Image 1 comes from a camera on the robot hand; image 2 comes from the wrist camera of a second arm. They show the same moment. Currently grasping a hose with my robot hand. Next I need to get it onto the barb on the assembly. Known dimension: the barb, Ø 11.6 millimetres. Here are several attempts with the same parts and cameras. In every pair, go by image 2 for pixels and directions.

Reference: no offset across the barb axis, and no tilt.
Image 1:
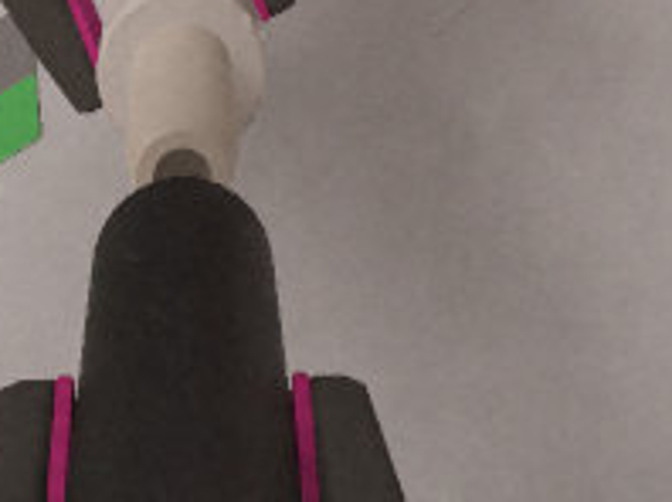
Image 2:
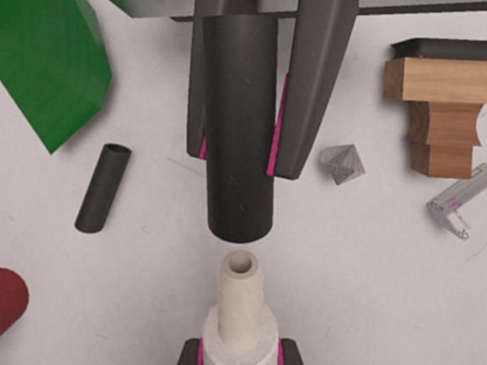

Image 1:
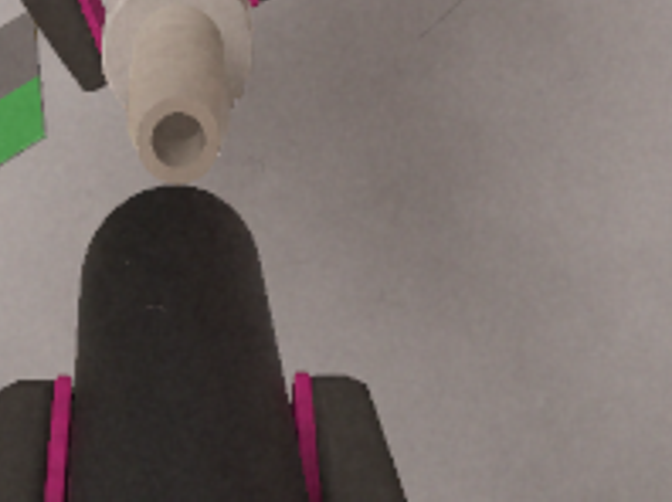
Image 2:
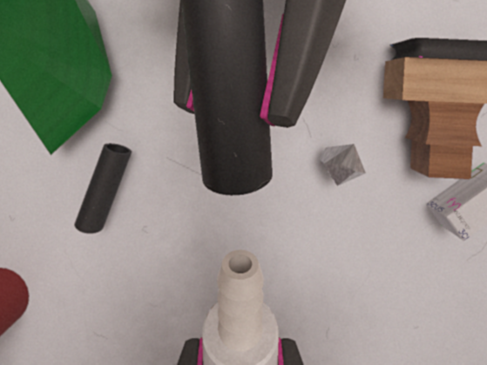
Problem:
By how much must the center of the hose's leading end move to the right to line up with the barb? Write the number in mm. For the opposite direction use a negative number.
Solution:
1
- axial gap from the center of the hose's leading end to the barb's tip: 25 mm

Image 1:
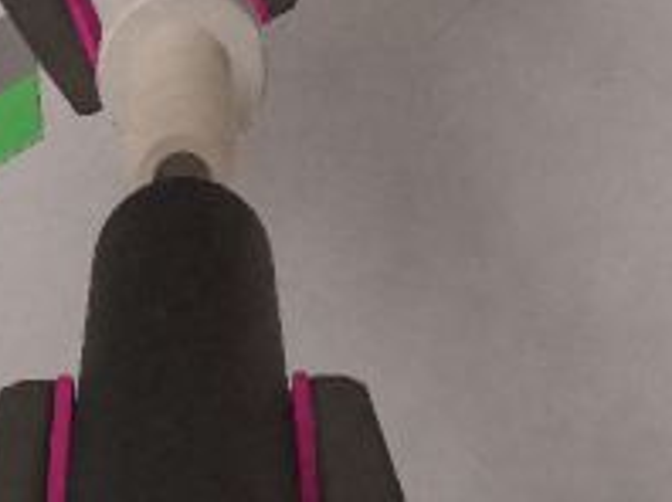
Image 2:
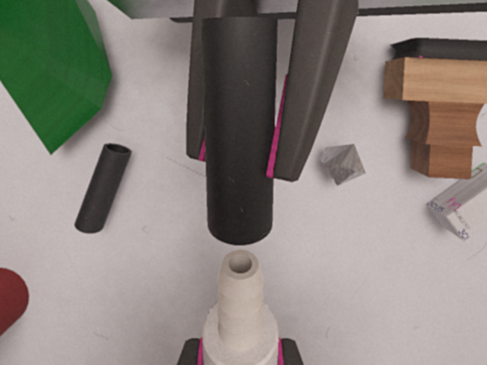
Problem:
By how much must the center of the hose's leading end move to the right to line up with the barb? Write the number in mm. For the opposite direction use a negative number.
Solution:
0
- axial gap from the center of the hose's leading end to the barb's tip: 11 mm
